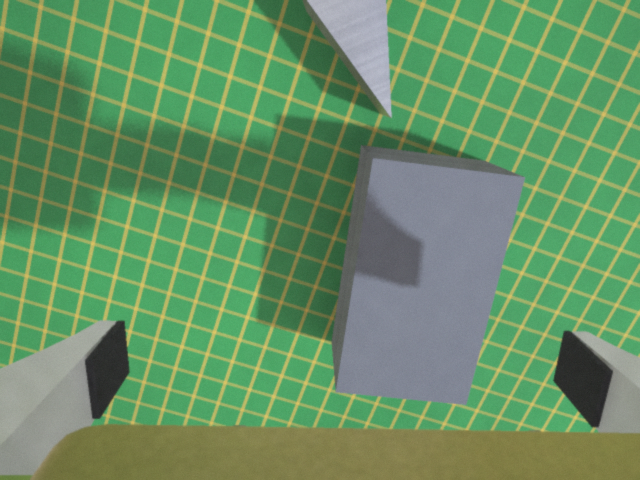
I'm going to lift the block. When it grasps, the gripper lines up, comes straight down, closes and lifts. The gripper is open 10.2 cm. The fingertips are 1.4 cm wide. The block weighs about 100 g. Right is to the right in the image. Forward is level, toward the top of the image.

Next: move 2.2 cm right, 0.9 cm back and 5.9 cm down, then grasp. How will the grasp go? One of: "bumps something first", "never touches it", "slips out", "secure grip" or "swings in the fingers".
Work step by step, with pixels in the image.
Open fingertips: (253, 283) and (532, 290)
Their height above the table: 0.8 cm
Way in: clear.
The fingers overlap it by 2.5 cm from their tips.
Width at the pads: 4.5 cm
Once gripped, the pads press on it about 5° from head-on.
Weight: about 100 g
Center of mass: (412, 272), 0.9 cm horizontally from the middle of where it's gripped
The pads can hold that.
Answer: secure grip

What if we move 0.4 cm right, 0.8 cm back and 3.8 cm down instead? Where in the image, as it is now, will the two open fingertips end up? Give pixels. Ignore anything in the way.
(186, 307) and (506, 315)

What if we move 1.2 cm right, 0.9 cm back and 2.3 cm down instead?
(201, 333) and (554, 341)

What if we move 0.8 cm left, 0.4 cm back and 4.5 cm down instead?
(154, 287) and (464, 295)

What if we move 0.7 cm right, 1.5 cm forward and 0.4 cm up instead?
(147, 294) and (609, 306)

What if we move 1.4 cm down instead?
(148, 318) and (532, 327)

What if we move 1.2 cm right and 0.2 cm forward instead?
(179, 339) and (608, 348)
